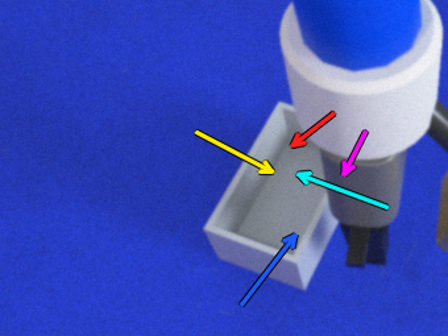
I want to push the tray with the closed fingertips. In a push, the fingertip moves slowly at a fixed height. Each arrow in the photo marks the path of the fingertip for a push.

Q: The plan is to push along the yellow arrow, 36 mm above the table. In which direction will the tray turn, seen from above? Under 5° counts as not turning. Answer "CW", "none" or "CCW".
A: none

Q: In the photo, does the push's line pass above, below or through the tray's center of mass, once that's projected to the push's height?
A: Through it

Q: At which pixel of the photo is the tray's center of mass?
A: (292, 197)

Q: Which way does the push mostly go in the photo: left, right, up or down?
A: right
